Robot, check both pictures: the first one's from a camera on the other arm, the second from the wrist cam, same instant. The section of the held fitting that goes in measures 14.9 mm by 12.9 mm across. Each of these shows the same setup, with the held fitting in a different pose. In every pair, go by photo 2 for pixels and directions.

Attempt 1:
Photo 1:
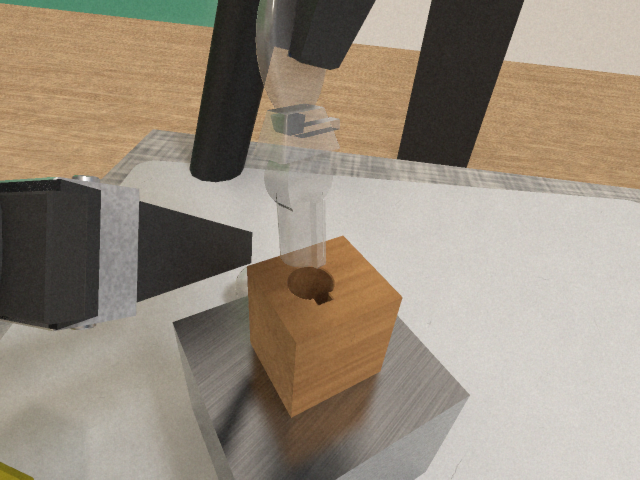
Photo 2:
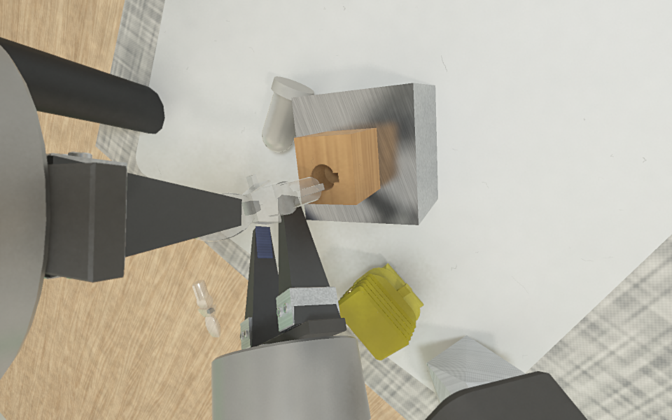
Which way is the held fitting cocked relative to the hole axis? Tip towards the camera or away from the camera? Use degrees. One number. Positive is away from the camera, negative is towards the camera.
-10.9
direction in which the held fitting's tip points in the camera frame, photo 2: [0.60, -0.24, 0.76]
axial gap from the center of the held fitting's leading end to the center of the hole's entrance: 12 mm

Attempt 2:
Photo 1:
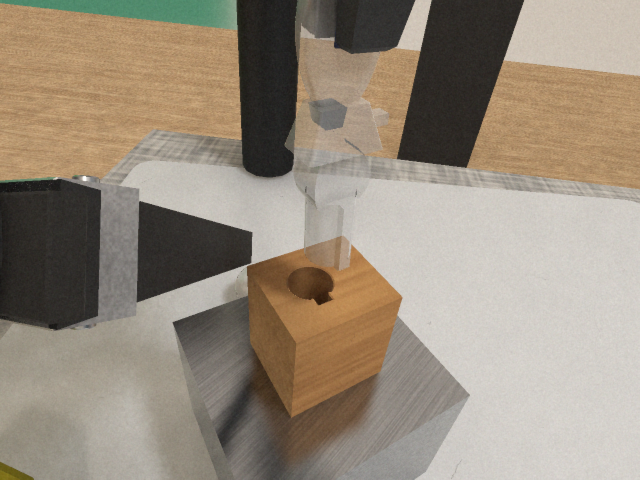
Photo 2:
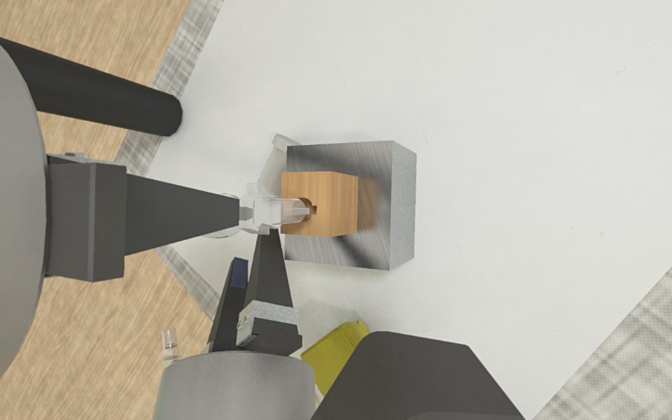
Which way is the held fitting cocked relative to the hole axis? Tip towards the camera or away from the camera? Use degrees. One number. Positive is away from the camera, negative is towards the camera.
-1.7
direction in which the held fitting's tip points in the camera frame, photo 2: [0.46, -0.03, 0.89]
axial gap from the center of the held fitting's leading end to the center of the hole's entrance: 18 mm

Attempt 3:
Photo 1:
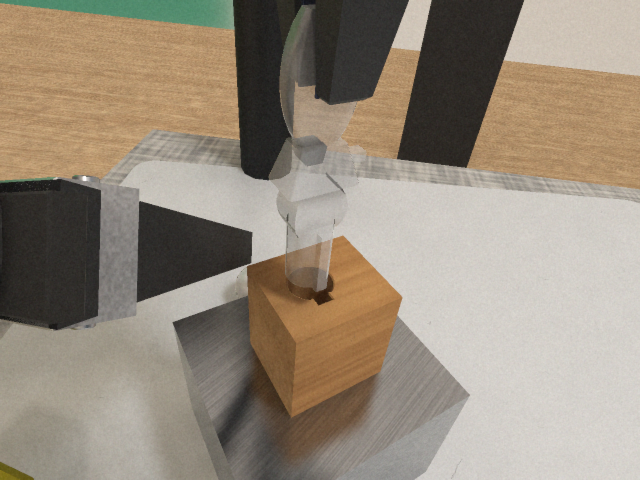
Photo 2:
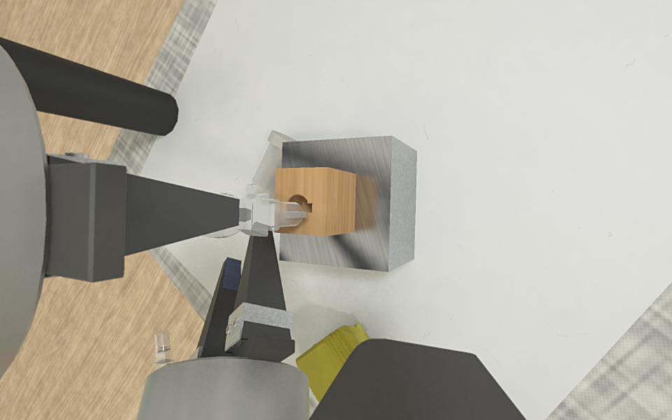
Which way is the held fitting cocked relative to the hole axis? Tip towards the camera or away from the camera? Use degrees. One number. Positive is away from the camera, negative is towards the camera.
0.0
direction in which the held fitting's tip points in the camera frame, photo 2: [0.43, 0.01, 0.90]
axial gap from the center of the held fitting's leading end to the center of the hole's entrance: 8 mm

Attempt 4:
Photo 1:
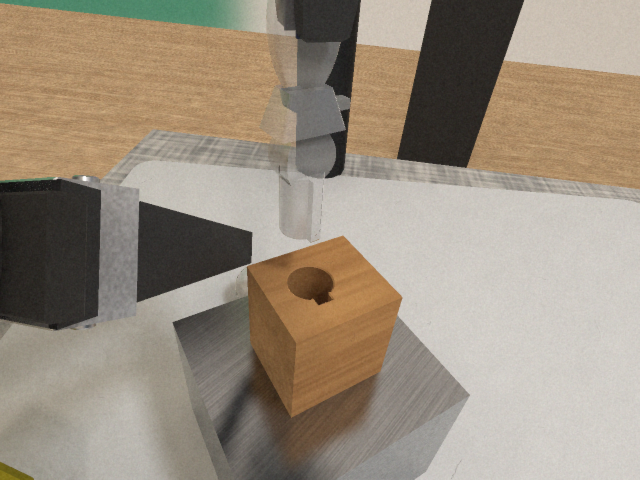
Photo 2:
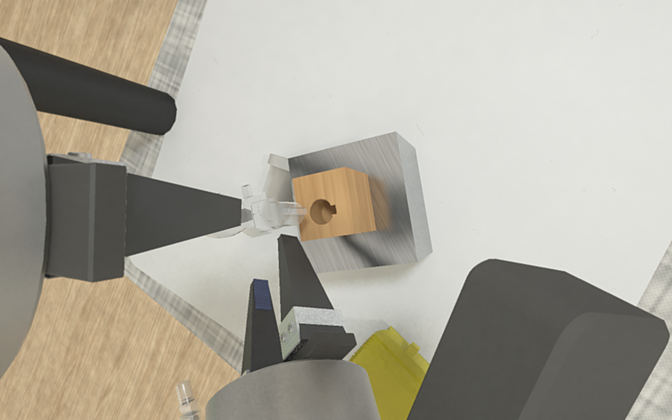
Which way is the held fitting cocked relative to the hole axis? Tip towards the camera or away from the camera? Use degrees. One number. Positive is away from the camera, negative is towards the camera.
-2.9
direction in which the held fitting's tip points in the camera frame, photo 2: [0.43, 0.01, 0.90]
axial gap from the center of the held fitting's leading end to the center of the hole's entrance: 15 mm
